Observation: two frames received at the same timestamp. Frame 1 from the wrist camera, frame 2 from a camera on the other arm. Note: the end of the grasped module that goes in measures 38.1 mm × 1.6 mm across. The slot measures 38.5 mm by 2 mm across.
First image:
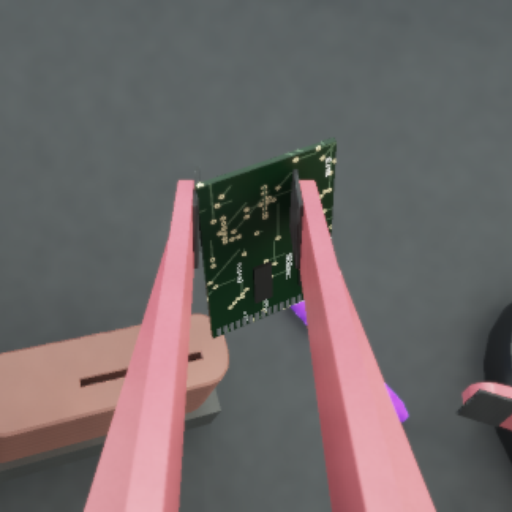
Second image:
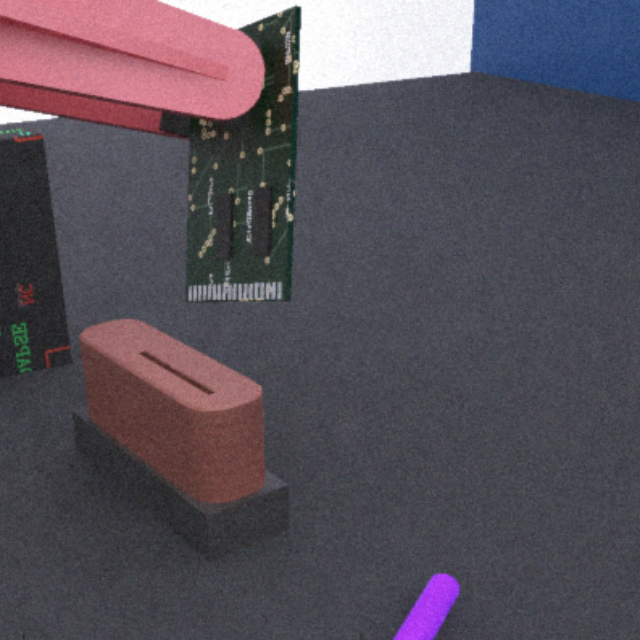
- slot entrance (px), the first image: (143, 368)
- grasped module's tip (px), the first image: (271, 312)
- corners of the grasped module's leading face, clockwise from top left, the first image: (211, 334), (325, 286), (327, 291), (213, 339)
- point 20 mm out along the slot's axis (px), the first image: (156, 343)
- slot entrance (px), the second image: (174, 370)
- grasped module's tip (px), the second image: (234, 301)
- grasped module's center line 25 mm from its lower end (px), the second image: (237, 192)
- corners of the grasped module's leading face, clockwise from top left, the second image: (185, 302), (285, 300), (290, 300), (190, 302)
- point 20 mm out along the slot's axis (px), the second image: (168, 301)
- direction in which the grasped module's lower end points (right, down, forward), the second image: [-0.02, 0.99, 0.11]
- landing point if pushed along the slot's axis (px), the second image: (239, 412)
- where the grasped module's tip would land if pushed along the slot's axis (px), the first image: (243, 349)
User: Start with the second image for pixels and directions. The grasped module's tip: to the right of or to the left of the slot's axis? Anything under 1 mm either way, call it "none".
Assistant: right
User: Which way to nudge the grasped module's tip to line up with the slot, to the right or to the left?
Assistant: left
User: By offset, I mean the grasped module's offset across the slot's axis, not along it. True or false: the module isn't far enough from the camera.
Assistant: True
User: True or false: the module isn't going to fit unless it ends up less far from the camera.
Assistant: False
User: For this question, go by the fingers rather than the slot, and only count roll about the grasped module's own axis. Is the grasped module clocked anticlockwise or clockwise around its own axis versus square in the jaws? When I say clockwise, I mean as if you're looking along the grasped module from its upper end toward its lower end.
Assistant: anticlockwise
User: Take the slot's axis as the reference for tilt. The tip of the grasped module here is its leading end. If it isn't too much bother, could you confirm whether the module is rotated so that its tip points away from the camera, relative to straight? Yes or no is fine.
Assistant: No
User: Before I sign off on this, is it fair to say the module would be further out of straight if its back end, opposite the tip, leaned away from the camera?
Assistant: Yes
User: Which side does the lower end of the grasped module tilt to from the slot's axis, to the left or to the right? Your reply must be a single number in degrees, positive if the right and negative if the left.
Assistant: -5
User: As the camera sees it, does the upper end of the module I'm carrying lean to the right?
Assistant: Yes
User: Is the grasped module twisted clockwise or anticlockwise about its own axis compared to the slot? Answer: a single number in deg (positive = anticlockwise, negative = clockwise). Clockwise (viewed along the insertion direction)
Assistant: 4
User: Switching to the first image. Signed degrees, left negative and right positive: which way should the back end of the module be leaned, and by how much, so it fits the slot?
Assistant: +19°
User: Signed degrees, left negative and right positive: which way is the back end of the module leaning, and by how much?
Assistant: -19°
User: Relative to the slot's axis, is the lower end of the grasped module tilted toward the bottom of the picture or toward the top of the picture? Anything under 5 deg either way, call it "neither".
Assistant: down
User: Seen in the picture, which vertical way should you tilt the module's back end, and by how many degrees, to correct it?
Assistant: Down, 10°
